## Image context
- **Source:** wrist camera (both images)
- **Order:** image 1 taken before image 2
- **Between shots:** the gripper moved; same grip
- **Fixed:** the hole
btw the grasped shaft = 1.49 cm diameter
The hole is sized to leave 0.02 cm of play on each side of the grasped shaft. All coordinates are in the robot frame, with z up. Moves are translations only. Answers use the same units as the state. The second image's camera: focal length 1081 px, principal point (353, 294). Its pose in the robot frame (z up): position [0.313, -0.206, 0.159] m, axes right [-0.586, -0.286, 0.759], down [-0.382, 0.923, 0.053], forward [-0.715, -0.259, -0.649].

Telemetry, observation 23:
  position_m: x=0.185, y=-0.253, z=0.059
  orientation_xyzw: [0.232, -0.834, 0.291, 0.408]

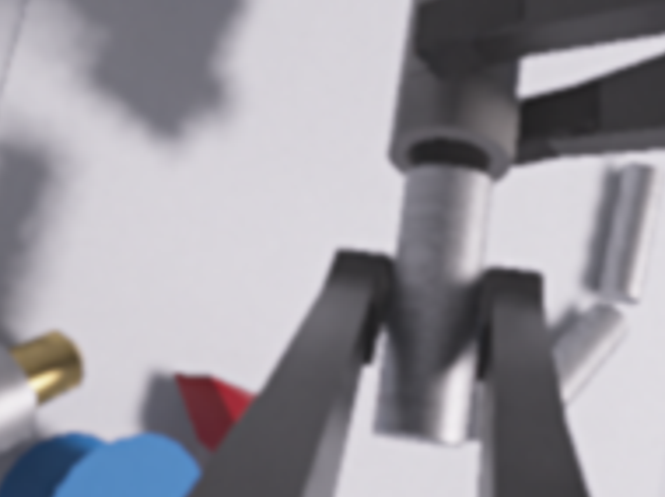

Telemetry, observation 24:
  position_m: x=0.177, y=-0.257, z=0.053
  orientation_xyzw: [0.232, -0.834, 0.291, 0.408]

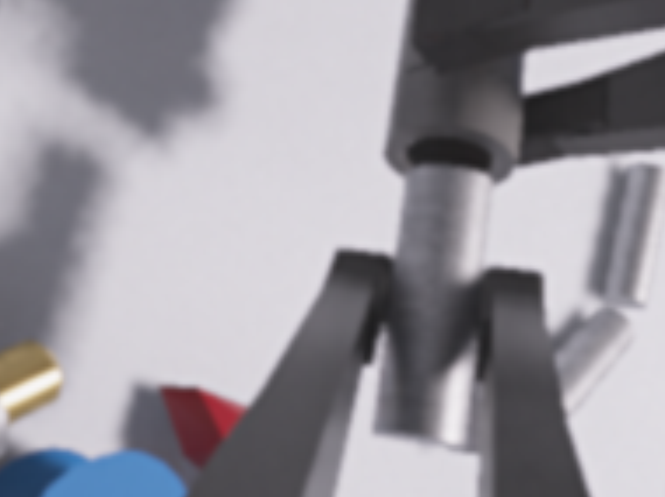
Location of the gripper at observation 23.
x=0.185, y=-0.253, z=0.059
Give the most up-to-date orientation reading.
[0.232, -0.834, 0.291, 0.408]
